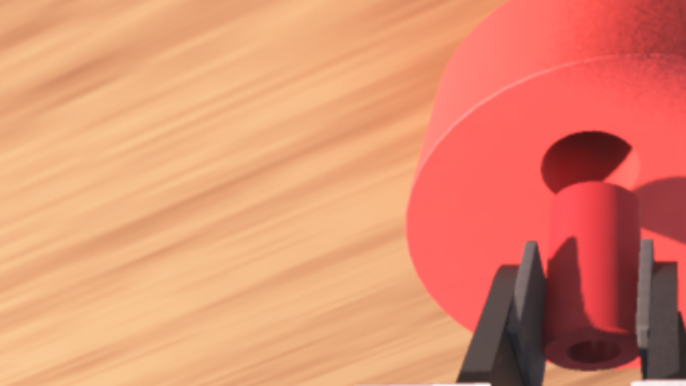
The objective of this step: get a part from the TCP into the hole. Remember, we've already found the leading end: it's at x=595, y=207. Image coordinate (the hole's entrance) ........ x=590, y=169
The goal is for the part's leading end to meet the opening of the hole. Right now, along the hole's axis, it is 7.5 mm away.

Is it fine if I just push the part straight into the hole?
Not yet. Swing the part's back end 2° right and 12° to the near side, pivoting on its leading end. Move the part 3.1 mm to the near side. Then guide it straight in.
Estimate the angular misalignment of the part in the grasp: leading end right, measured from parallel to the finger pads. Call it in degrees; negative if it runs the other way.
-4
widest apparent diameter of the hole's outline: 99 px
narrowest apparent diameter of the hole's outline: 74 px
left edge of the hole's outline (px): x=540, y=171
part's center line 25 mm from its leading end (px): x=593, y=335
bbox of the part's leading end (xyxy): [550, 181, 639, 231]
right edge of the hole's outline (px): x=639, y=167
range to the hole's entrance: 14.0 cm
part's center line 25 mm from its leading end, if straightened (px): x=599, y=317
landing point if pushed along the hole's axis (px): x=594, y=180
